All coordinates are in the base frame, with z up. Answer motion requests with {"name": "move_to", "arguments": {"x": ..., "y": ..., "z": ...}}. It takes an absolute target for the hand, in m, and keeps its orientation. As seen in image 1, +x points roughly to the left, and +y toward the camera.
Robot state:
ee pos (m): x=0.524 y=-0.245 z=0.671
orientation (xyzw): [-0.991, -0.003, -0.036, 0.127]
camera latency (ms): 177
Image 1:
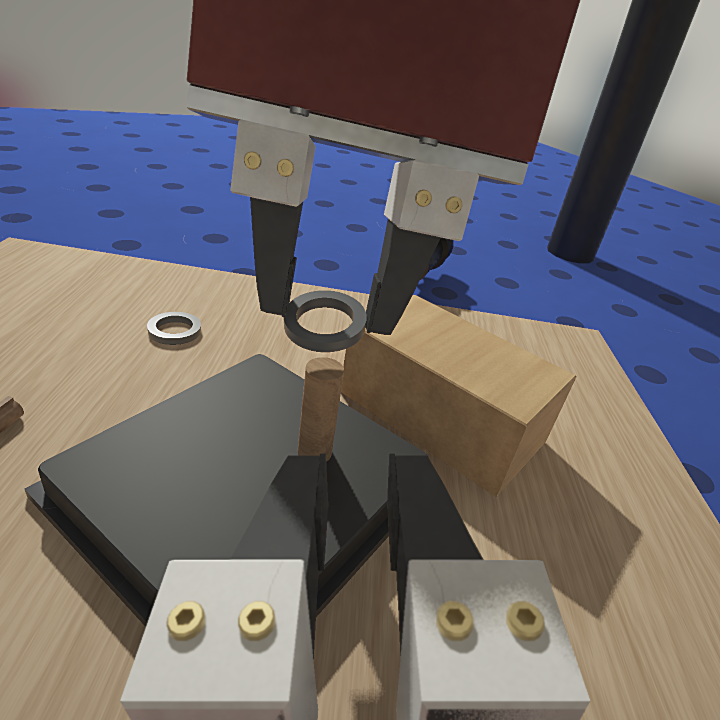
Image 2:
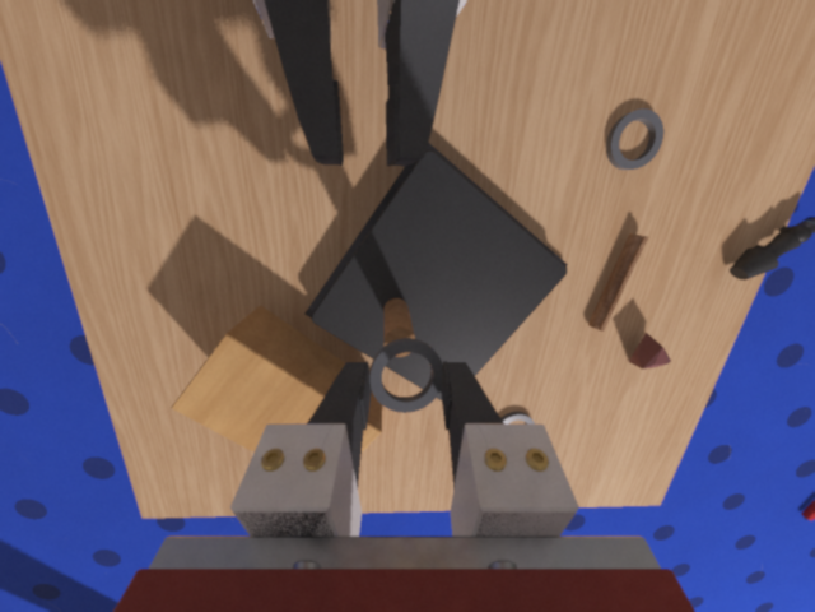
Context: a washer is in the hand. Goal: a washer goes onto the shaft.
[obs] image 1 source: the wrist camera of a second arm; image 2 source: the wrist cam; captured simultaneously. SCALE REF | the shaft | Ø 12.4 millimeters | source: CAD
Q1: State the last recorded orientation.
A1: [-0.991, -0.003, -0.036, 0.127]
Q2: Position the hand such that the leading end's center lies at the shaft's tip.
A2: {"name": "move_to", "arguments": {"x": 0.522, "y": -0.239, "z": 0.659}}
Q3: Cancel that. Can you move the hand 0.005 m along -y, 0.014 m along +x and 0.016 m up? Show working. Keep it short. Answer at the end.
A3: Now at x=0.524 y=-0.245 z=0.671
Move by x=0.014 y=-0.005 z=0.016
x: 0.524 + 0.014 = 0.538
y: -0.245 - 0.005 = -0.250
z: 0.671 + 0.016 = 0.687
Answer: {"name": "move_to", "arguments": {"x": 0.538, "y": -0.250, "z": 0.687}}
